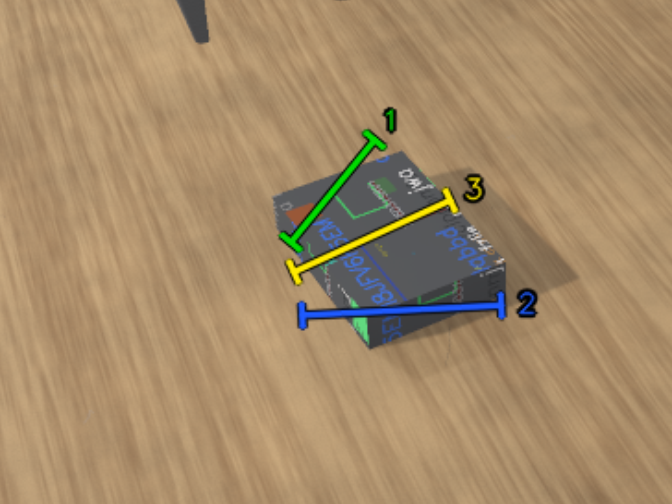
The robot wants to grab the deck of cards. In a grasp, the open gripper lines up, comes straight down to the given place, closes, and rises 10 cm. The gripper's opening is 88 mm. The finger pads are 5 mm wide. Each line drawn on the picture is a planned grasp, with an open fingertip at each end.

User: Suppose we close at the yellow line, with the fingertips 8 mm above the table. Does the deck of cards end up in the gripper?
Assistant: Yes
